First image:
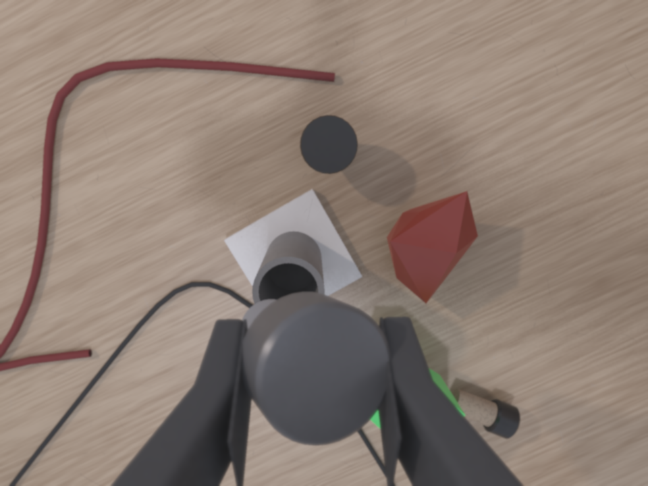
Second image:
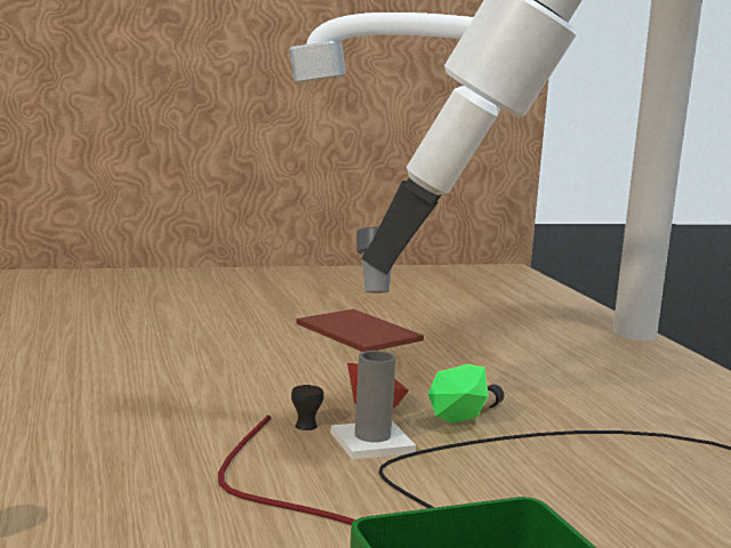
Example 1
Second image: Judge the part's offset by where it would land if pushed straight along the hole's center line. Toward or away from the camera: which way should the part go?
Away from the camera

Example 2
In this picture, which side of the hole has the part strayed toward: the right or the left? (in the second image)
It has strayed toward the left.

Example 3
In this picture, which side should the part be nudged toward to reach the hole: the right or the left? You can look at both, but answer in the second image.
It should be nudged toward the right.

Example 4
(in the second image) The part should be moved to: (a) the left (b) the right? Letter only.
b

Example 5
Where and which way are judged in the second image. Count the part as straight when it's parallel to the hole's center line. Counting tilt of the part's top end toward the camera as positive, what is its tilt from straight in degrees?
-20.7°

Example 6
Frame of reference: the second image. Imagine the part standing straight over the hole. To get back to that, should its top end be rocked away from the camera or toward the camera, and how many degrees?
Toward the camera, 20.7 degrees.

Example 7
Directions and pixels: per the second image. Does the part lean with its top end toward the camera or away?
away

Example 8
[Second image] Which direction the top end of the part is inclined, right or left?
It is inclined to the left.

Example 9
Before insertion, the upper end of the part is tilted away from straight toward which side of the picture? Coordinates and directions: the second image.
Left
